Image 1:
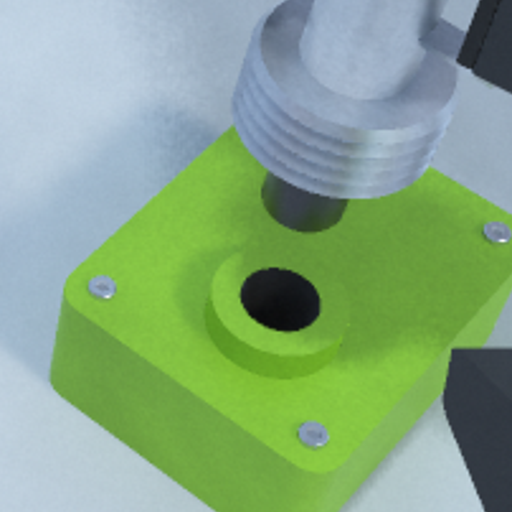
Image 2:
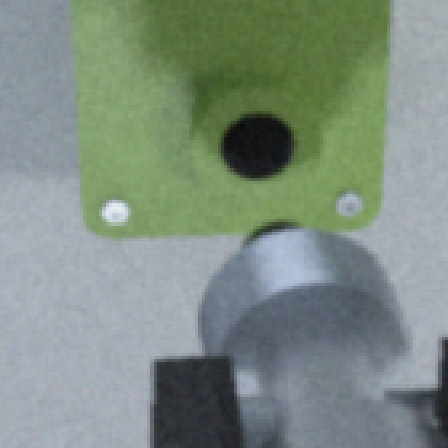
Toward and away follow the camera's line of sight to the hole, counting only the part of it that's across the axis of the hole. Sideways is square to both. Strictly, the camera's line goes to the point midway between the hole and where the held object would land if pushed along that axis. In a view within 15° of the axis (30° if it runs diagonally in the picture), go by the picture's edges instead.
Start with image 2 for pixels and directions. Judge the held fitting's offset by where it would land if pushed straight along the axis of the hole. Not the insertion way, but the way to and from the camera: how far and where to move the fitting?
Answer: 4 mm closer to the camera
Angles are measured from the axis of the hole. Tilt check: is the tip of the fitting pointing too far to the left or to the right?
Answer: left
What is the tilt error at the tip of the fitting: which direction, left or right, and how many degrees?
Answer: Left, 2.3°
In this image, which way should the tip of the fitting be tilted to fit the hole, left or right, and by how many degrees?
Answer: Right, 2.3 degrees
